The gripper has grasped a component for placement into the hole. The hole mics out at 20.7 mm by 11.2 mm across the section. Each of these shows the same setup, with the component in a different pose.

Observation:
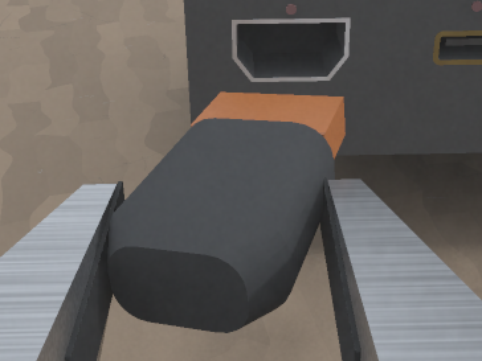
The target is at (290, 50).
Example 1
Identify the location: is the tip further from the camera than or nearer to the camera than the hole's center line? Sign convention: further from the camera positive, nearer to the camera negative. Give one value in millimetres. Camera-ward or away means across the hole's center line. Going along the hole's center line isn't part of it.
2.0
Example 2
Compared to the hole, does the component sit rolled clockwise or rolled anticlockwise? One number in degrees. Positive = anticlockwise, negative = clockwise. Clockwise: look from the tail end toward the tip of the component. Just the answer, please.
5
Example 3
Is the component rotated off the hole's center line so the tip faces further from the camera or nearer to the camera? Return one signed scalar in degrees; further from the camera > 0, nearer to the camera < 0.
4
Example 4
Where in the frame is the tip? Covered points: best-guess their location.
(283, 124)
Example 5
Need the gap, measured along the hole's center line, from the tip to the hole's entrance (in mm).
26.1 mm

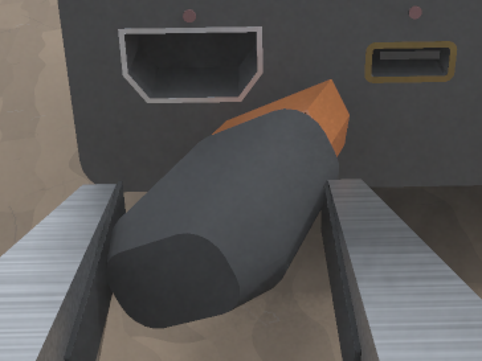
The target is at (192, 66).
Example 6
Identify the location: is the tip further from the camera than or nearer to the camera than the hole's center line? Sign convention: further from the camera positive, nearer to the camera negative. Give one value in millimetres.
9.0
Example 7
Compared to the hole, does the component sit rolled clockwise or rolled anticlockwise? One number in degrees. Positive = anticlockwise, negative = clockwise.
29
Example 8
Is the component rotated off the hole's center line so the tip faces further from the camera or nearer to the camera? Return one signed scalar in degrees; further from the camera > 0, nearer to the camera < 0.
2
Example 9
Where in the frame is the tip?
(291, 129)
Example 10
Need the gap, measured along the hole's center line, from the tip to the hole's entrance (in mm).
4.2 mm

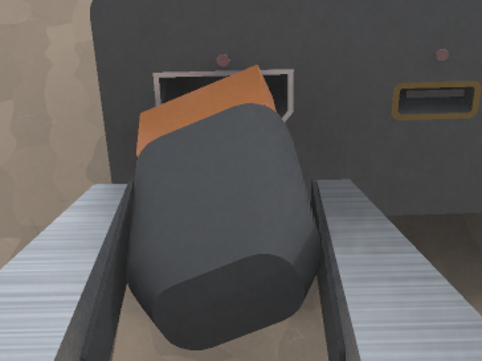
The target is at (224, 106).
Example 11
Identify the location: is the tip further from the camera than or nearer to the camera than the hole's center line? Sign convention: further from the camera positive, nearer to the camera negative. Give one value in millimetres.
0.2
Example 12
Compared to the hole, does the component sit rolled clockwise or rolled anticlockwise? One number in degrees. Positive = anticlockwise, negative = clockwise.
22
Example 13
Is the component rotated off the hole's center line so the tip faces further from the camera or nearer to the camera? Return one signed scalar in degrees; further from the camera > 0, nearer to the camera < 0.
1
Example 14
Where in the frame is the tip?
(212, 114)
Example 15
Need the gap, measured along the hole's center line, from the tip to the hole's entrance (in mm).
2.6 mm
